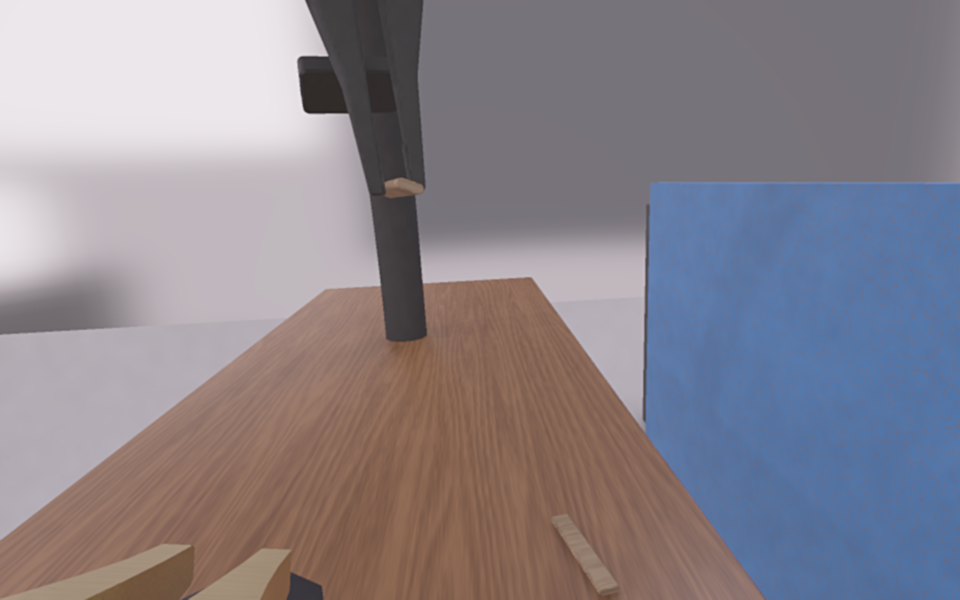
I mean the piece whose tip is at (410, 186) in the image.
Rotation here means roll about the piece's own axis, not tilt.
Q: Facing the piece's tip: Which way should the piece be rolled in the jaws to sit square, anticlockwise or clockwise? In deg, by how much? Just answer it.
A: anticlockwise, 21°
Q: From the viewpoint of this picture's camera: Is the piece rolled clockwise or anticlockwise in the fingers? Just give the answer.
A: clockwise
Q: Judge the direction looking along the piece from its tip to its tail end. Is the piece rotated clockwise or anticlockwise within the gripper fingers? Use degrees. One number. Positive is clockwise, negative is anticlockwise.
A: +21
